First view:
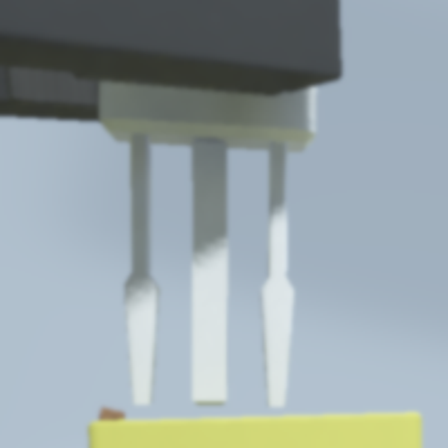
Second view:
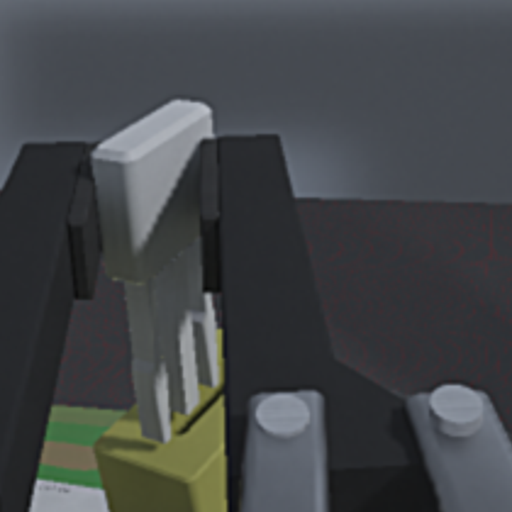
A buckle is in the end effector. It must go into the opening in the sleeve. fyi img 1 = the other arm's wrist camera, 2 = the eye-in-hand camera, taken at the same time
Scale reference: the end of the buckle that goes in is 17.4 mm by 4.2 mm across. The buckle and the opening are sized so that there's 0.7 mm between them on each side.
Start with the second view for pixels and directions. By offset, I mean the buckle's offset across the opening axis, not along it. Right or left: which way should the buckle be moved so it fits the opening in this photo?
right
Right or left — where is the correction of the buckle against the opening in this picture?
Right
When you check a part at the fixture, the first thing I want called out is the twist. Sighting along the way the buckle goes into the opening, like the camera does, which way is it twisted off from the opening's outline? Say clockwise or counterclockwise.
counterclockwise
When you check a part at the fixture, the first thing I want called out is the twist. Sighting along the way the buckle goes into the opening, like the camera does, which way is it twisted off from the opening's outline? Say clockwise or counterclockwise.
counterclockwise
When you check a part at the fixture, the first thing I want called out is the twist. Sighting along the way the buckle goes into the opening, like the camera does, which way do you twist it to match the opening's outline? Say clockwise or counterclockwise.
clockwise
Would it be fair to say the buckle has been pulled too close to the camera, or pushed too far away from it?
pulled
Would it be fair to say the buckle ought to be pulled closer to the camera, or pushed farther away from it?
pushed
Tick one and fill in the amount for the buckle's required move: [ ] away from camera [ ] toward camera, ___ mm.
Away from camera, 3.9 mm
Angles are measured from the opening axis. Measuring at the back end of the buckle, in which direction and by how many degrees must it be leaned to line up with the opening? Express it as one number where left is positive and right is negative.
+5.0°
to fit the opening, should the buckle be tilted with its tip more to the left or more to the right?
right
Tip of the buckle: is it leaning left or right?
Left.
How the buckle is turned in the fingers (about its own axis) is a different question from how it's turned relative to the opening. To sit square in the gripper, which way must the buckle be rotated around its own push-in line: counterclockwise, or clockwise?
It must be rotated counterclockwise, by 30.5 degrees.
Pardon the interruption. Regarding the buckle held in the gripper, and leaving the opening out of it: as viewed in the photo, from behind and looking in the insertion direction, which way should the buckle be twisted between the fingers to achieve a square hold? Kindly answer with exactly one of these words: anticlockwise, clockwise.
anticlockwise
